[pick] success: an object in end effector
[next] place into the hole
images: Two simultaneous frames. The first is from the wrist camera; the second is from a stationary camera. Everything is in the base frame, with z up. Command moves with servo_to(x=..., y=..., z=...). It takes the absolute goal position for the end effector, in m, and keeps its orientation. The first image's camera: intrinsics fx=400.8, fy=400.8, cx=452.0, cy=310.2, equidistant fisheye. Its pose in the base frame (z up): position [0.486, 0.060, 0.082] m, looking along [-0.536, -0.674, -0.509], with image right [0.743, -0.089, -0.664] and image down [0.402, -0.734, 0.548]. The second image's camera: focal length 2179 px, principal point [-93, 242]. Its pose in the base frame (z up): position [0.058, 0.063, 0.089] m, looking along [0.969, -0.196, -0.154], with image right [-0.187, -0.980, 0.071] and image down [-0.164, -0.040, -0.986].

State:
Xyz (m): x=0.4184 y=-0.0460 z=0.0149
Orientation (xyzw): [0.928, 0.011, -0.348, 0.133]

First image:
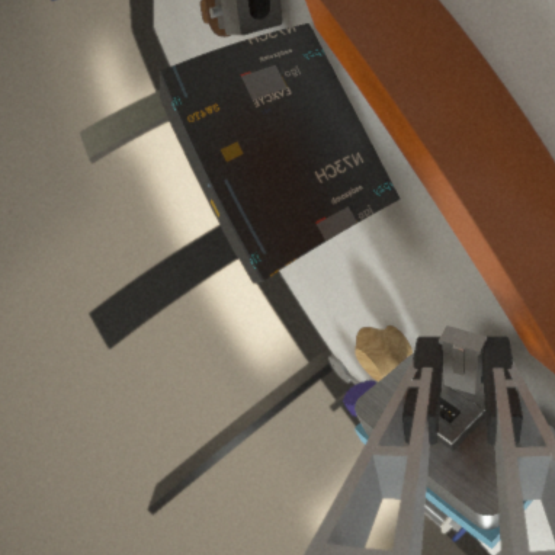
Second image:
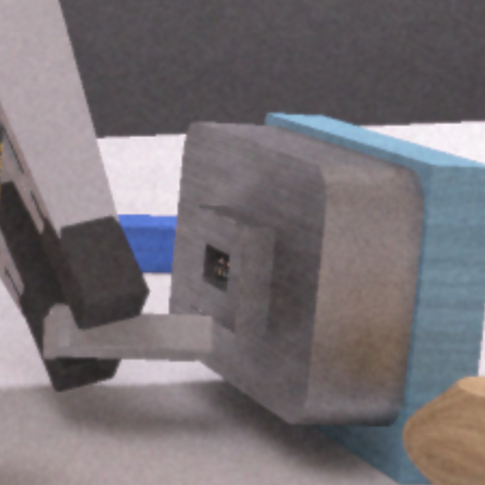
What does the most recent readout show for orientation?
[0.928, 0.011, -0.348, 0.133]
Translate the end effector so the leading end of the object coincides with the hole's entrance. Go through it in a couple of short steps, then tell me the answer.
Now at x=0.4184 y=-0.0460 z=0.0149
Move by x=0.0012 y=-0.0014 z=0.0127
x: 0.4184 + 0.0012 = 0.4196
y: -0.0460 - 0.0014 = -0.0474
z: 0.0149 + 0.0127 = 0.0276
Answer: servo_to(x=0.4196, y=-0.0474, z=0.0276)
